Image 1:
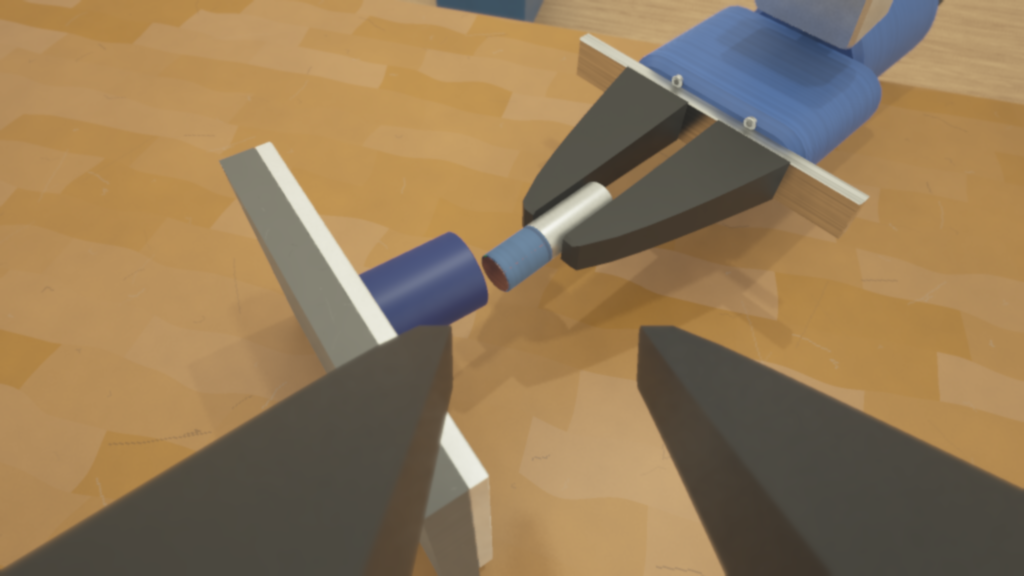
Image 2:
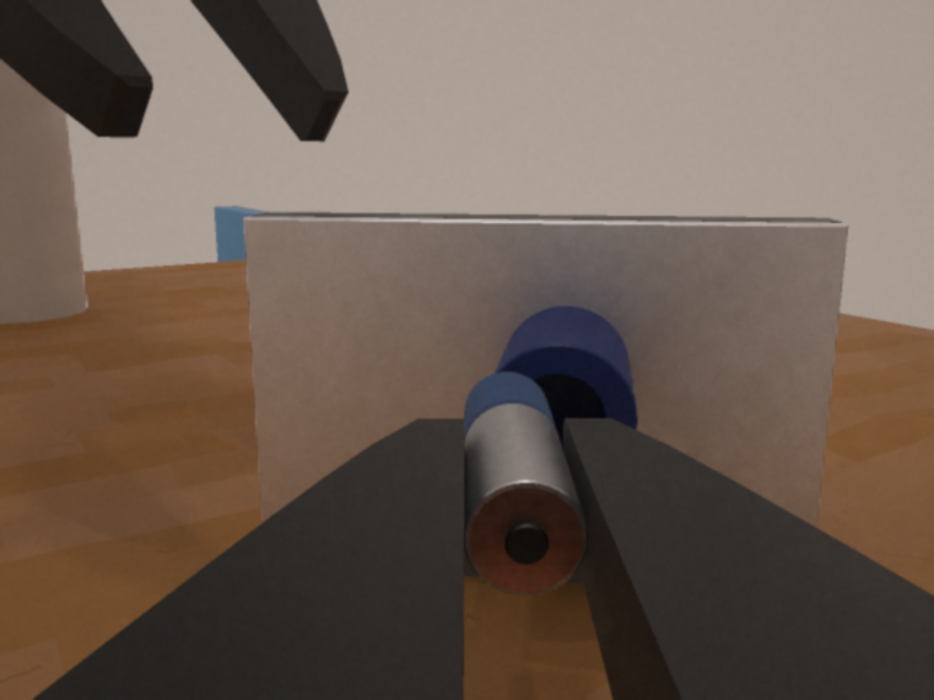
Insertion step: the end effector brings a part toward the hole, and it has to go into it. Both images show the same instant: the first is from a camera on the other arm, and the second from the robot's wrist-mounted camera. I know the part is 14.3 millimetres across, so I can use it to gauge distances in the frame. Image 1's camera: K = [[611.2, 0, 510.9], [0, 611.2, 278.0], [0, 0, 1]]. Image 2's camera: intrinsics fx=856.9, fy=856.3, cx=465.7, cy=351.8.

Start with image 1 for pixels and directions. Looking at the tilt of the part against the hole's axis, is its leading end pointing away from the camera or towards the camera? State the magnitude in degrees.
4° towards
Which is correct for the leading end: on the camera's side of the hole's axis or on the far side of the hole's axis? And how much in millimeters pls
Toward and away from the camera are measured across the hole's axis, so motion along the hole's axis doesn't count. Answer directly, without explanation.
7.1 mm to the camera's side
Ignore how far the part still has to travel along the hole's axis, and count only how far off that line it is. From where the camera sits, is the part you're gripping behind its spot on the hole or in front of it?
In front
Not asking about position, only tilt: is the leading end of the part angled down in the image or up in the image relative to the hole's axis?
down
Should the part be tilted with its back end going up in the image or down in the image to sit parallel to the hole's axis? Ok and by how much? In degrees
7° down
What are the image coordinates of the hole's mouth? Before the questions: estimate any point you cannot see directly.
[466, 268]
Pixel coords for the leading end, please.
[494, 274]
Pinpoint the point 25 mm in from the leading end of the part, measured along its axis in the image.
[550, 235]
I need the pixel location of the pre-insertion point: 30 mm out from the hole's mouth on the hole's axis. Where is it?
[540, 231]
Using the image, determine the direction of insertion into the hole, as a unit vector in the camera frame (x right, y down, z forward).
[-0.83, 0.44, -0.34]
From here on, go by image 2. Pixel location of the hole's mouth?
[558, 419]
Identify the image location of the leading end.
[506, 411]
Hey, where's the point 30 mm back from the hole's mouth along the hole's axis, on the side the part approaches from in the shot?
[550, 484]
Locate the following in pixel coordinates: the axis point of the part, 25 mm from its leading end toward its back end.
[514, 463]
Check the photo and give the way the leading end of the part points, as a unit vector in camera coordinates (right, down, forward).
[0.00, -0.23, 0.97]
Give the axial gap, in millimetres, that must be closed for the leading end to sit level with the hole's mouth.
5.3 mm
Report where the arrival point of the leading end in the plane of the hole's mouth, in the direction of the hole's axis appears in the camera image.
[509, 402]
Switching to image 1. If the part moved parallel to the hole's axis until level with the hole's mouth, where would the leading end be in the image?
[480, 281]
